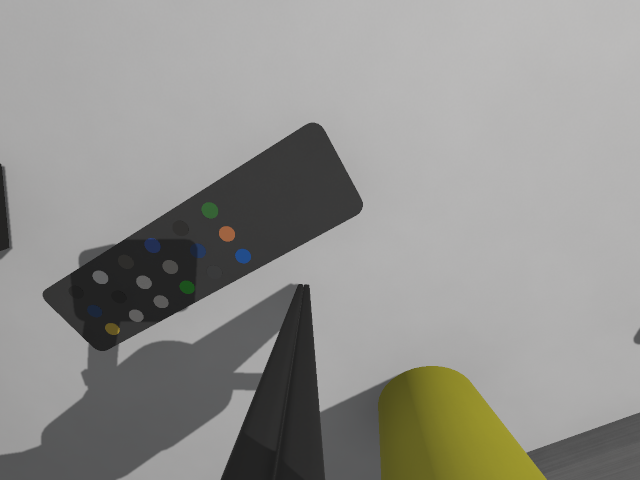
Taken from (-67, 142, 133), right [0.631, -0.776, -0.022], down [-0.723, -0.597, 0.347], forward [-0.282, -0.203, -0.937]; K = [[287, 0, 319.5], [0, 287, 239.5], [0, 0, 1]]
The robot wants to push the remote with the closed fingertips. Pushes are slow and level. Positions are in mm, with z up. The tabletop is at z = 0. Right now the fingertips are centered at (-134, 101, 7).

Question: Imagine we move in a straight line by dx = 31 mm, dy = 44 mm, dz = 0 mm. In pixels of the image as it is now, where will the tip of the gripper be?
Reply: (268, 195)

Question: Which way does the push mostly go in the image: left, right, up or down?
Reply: up

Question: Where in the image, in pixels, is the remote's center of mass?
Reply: (198, 247)

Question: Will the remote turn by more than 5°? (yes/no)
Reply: yes

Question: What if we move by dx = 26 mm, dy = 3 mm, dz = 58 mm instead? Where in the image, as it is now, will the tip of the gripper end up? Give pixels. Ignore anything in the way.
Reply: (335, 339)

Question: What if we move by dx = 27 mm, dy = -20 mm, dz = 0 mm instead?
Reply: (370, 284)

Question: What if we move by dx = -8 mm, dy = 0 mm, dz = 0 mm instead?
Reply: (294, 308)
